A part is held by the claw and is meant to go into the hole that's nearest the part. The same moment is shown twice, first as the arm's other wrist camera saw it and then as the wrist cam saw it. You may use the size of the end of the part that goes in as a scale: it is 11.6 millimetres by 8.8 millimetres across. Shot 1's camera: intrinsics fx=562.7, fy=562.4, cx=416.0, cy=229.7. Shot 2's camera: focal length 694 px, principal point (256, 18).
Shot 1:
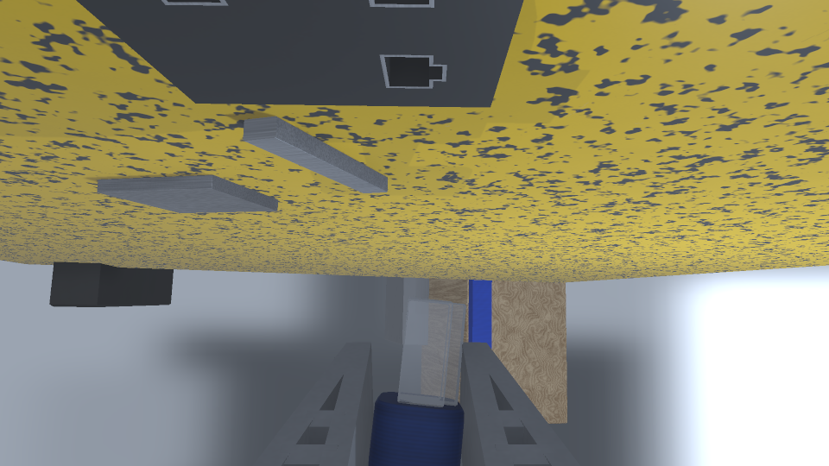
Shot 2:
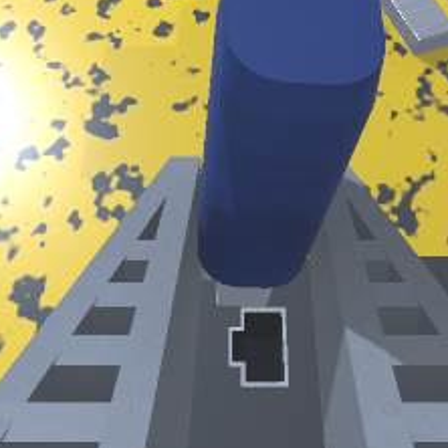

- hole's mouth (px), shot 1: (408, 72)
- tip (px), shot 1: (429, 301)
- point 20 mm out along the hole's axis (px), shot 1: (405, 191)
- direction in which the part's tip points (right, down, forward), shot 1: [0.10, -0.98, 0.17]
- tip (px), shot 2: (241, 263)
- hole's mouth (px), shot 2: (264, 345)
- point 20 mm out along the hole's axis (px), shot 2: (267, 306)
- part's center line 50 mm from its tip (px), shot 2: (293, 48)
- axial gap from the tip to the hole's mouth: 37.3 mm
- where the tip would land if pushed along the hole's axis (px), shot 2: (239, 346)
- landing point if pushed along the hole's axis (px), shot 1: (434, 72)
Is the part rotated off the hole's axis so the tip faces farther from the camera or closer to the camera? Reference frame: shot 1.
farther
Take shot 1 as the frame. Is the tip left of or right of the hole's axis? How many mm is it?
right, 4.3 mm
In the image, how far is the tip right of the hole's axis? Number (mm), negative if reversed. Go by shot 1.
+4.3
